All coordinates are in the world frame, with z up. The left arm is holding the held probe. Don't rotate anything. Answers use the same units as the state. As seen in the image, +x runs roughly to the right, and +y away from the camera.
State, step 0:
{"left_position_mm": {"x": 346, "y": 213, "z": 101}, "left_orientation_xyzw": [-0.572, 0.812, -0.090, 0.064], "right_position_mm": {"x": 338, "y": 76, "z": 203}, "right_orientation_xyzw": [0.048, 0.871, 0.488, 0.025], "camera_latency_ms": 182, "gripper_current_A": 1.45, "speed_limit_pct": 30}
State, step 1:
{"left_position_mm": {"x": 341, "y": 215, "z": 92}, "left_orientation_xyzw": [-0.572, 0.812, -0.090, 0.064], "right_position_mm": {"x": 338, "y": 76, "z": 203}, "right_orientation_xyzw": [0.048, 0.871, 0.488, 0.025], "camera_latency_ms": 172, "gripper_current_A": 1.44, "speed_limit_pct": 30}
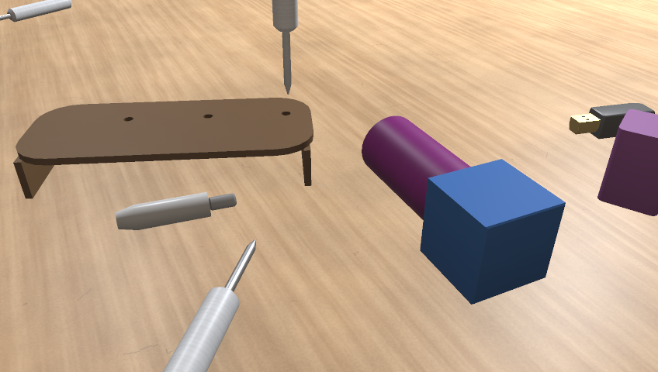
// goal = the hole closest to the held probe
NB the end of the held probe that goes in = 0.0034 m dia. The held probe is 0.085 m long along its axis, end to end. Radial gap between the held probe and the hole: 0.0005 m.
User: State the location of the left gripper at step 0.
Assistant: {"x": 346, "y": 213, "z": 101}
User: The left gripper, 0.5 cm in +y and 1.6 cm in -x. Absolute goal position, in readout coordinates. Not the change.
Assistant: {"x": 325, "y": 220, "z": 92}
